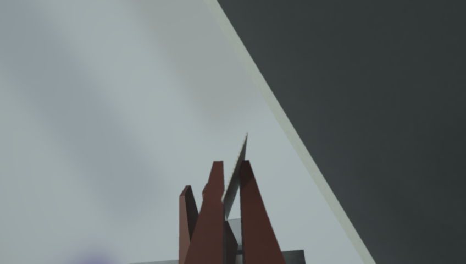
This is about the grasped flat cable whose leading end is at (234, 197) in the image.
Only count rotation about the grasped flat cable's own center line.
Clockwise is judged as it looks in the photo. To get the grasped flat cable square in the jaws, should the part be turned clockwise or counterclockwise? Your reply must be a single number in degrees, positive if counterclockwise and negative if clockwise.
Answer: 22

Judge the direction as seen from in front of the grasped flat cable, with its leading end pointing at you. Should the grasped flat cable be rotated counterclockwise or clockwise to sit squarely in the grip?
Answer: clockwise

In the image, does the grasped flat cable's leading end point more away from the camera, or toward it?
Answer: away
